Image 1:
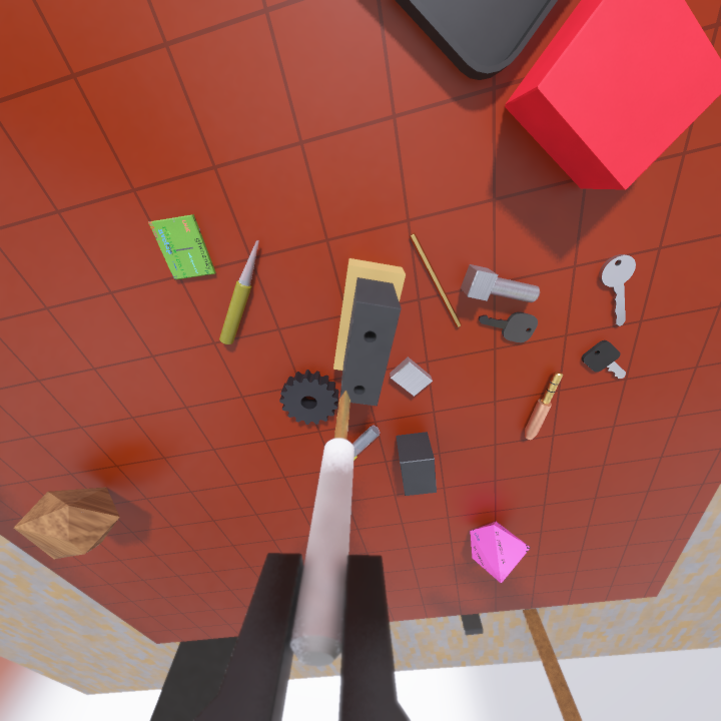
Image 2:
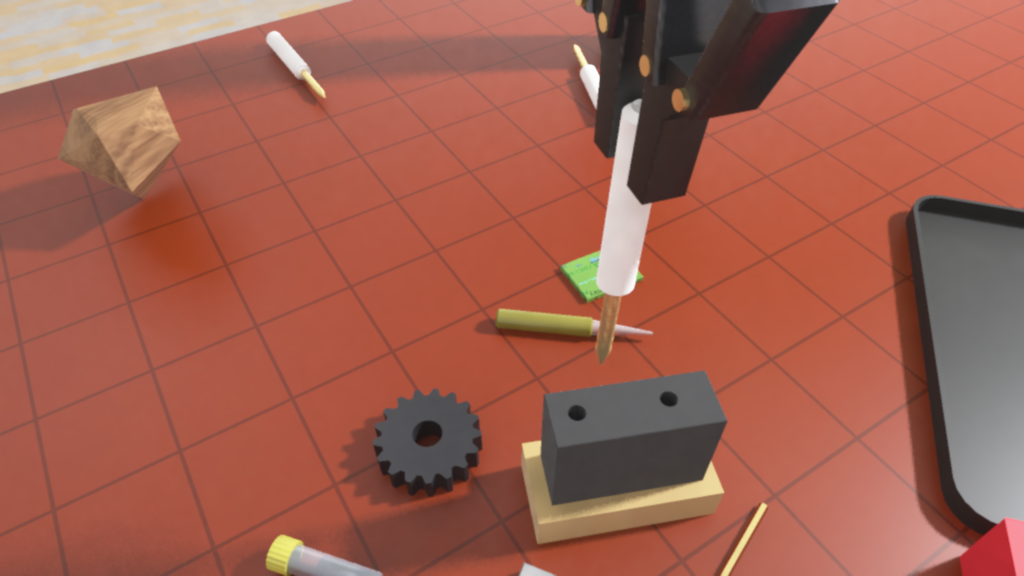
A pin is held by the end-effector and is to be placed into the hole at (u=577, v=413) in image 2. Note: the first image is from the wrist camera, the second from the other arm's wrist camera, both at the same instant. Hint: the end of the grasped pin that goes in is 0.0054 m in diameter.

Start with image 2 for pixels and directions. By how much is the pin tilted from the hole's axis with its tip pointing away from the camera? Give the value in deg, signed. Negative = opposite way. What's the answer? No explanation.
-2
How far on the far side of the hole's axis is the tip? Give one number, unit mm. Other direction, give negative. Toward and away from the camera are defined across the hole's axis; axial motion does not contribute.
11.5
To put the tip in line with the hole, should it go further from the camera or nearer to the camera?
Nearer
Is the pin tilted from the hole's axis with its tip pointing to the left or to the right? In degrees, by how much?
Left, 1°
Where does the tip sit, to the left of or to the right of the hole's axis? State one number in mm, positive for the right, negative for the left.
5.9
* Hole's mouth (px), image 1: (359, 390)
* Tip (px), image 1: (345, 391)
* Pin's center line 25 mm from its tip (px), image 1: (342, 422)
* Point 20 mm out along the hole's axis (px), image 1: (359, 412)
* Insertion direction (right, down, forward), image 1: [0.00, -0.50, 0.86]
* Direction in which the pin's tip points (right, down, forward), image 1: [0.02, -0.48, 0.88]
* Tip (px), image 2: (600, 364)
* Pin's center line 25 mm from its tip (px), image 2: (608, 317)
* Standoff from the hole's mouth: 16.1 mm
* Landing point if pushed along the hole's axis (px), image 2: (596, 389)
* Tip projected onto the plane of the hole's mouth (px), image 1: (347, 374)
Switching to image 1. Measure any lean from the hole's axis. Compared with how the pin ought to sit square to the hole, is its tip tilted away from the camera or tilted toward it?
Away from the camera
